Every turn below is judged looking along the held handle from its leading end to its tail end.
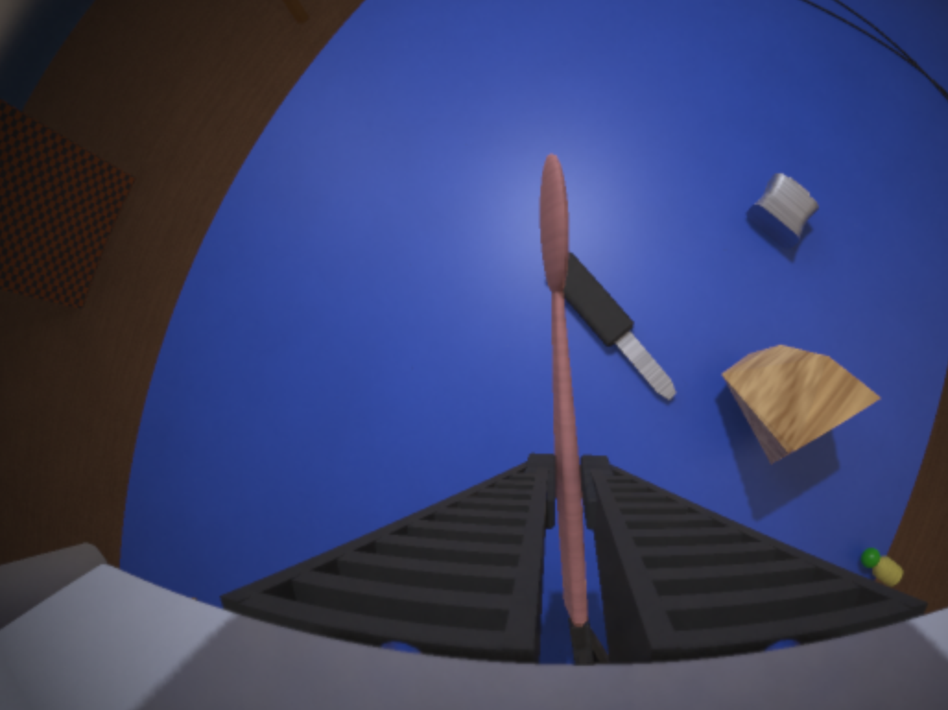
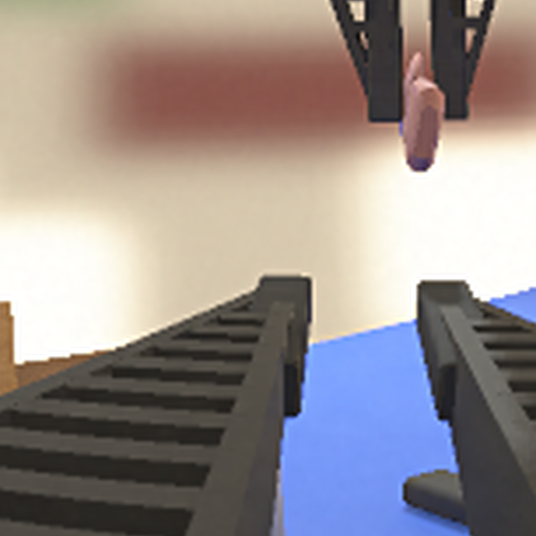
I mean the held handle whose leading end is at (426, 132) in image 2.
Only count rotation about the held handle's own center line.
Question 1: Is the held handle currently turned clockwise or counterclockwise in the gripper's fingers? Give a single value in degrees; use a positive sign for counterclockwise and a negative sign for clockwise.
-12.5
